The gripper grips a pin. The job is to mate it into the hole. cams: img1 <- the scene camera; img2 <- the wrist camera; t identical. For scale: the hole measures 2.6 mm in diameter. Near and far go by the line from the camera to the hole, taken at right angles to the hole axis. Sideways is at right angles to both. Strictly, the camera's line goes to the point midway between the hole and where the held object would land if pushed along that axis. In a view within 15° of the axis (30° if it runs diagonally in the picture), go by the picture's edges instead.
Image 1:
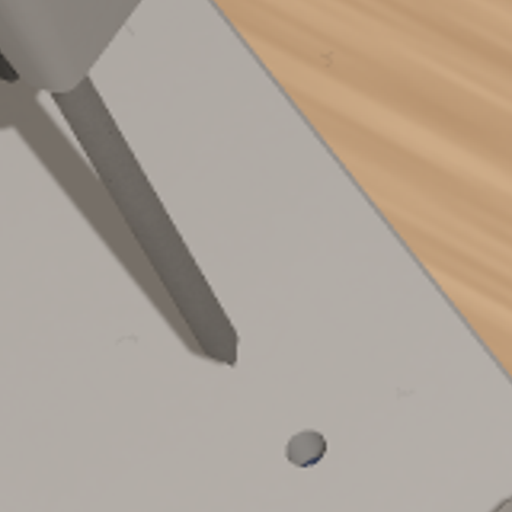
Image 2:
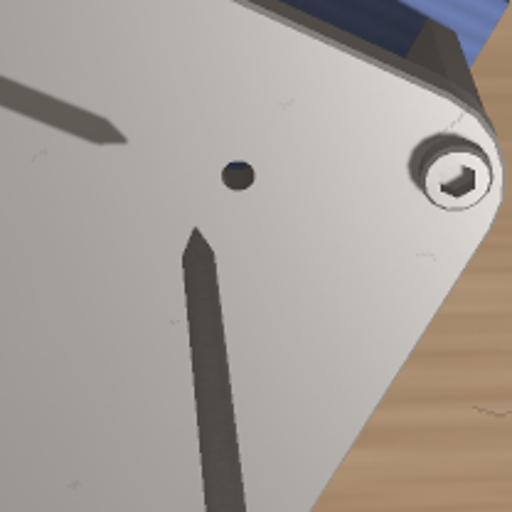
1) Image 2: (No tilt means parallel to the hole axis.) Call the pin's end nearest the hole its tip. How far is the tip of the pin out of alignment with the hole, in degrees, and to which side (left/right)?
4 degrees, left
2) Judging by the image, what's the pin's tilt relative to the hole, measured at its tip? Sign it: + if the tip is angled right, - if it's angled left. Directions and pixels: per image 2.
-4°
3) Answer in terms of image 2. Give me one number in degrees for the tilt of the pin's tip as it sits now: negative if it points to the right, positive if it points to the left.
+4°
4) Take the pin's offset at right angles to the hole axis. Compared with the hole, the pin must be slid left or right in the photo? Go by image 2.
Right
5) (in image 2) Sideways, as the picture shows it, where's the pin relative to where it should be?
Too far left
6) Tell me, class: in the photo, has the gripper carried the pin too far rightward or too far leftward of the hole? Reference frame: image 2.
It has carried it too far leftward.
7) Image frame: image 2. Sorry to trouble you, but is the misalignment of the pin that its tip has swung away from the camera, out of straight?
No
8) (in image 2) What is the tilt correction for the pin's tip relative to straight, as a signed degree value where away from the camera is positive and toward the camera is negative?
+5°
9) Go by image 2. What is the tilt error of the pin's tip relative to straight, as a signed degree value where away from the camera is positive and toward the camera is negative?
-5°
